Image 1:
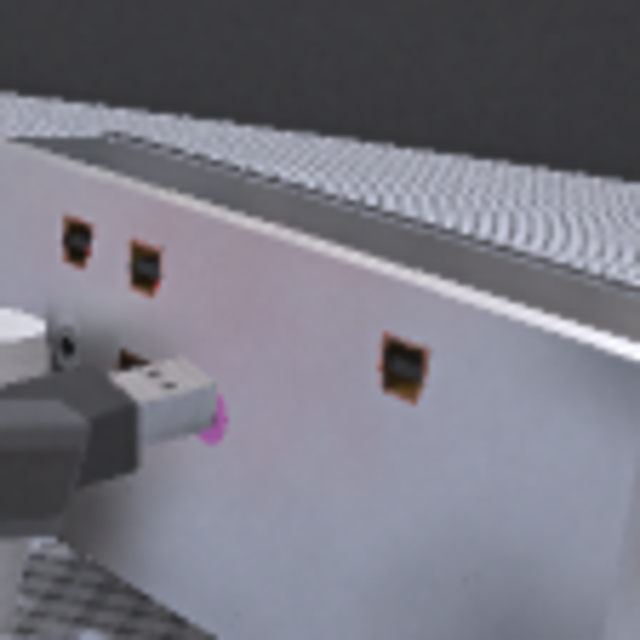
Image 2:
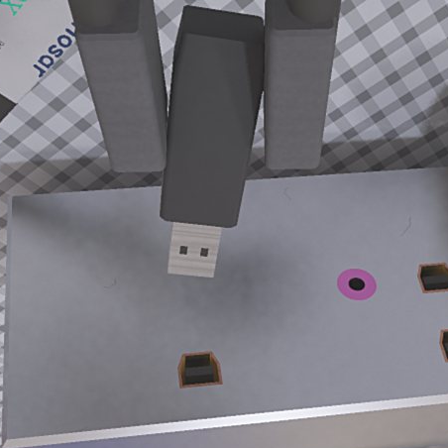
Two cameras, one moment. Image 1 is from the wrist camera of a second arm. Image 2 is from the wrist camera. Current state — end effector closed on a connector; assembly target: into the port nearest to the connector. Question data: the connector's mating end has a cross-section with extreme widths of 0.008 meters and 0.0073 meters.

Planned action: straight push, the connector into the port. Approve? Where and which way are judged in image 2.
No. Swing the connector's rear end 7 deg left and 10 deg to the near side, pivoting on its tip. Roll it 7 deg counterclockwise, as seen from its rear end. Shift the connector 1 mm right and 1 mm to the far side. Then guide it straight in.
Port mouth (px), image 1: (402,369)
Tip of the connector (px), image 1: (200,394)
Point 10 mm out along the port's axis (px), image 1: (353,376)
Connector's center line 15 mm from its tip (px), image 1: (96,422)
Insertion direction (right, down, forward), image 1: [0.72, -0.08, 0.69]
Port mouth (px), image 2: (199,369)
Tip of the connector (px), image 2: (190,262)
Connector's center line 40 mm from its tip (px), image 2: (222,39)
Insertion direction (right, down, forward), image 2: [-0.05, 0.50, 0.87]
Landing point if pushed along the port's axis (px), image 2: (192,373)
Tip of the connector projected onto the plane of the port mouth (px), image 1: (411,365)

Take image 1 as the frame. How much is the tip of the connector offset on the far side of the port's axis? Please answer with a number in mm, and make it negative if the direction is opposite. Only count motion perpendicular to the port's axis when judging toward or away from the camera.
-2

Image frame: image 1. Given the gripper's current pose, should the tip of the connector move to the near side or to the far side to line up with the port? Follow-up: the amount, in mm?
Far side, 2 mm
